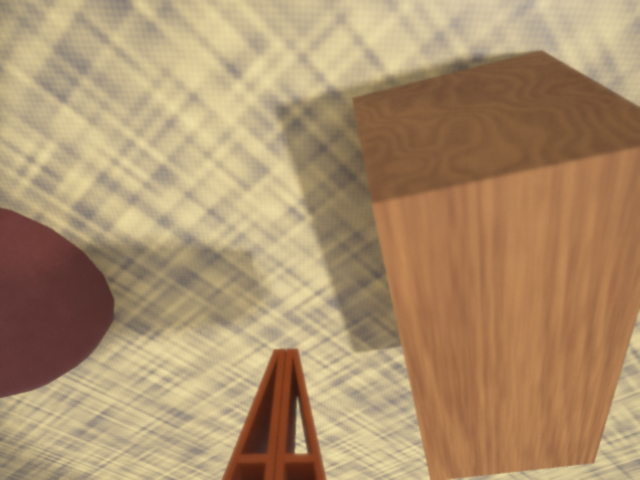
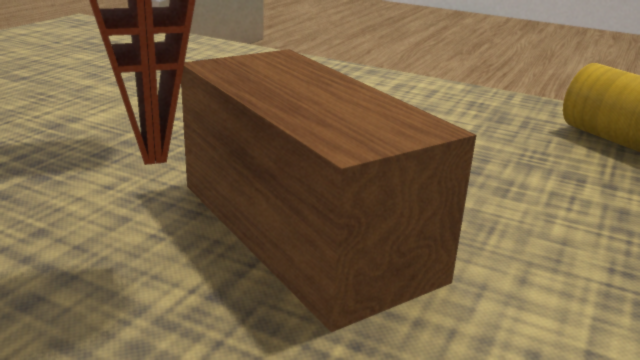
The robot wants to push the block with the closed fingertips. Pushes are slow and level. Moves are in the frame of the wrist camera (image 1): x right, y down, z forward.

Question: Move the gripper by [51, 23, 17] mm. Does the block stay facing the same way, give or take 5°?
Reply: No.

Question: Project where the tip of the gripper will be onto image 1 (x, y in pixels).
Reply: [472, 431]

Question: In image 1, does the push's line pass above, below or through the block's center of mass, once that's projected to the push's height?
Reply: Below it

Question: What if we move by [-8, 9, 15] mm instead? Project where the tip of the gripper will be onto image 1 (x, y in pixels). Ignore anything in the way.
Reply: [263, 387]

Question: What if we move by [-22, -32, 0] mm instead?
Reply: [197, 239]

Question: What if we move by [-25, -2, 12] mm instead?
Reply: [200, 351]

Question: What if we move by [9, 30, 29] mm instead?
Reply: [323, 438]

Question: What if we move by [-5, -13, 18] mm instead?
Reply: [275, 305]

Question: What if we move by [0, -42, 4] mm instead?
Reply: [289, 197]

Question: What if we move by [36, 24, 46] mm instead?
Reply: [402, 397]
